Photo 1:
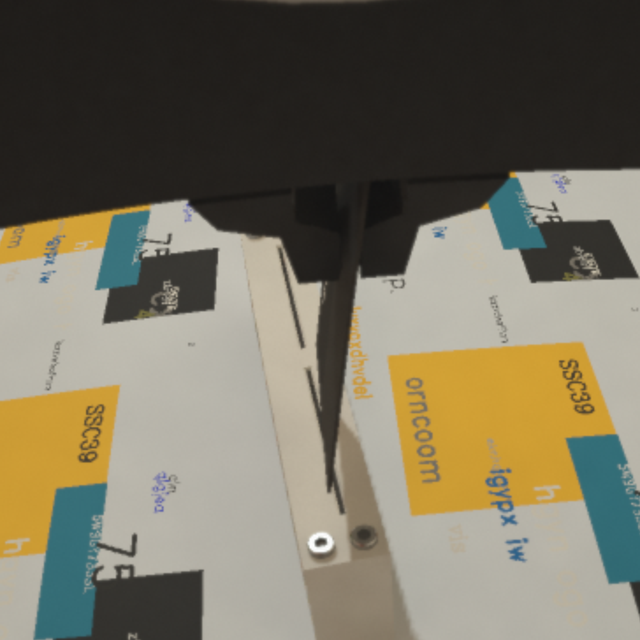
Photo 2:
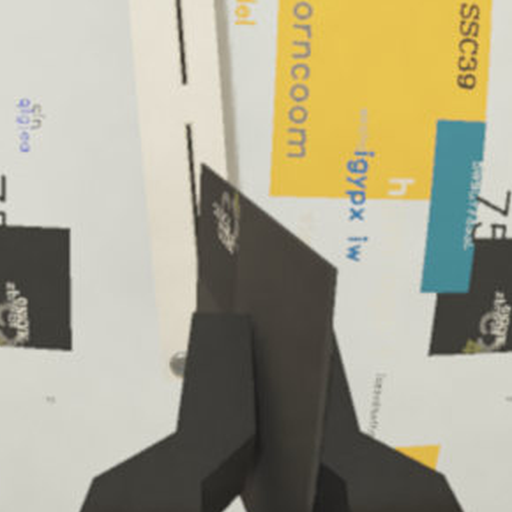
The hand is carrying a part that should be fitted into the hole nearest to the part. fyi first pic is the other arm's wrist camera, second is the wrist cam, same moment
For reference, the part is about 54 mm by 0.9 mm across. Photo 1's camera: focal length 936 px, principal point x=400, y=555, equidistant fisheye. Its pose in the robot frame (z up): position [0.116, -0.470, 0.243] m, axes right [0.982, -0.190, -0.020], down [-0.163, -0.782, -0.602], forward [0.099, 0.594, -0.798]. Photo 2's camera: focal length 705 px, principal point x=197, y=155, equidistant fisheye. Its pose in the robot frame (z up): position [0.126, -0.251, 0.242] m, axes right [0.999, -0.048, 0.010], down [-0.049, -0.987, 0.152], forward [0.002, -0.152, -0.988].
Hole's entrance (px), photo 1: x=324, y=435
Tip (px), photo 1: x=322, y=413
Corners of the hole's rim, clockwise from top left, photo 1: x=306, y=371, x=311, y=370, x=344, y=509, x=339, y=510
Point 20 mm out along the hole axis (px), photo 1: x=317, y=378
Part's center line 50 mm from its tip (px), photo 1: x=341, y=239
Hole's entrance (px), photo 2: x=196, y=231
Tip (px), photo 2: x=198, y=275
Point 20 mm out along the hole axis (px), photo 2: x=197, y=253
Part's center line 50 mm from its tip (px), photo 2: x=247, y=360
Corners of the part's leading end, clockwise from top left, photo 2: x=199, y=168, x=203, y=168, x=196, y=373, x=193, y=373
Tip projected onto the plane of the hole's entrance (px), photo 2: x=197, y=257
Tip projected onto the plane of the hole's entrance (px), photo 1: x=327, y=454

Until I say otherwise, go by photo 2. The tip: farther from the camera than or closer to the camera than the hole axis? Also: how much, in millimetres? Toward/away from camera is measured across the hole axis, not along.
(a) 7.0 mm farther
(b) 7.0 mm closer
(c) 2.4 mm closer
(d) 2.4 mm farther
a

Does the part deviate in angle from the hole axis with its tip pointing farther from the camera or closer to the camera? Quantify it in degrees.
Farther, 1 degree

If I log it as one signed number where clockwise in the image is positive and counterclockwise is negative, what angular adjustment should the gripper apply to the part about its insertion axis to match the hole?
-6°

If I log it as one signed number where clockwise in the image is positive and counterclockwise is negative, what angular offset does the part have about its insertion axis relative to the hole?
6°

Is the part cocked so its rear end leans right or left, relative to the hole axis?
Right
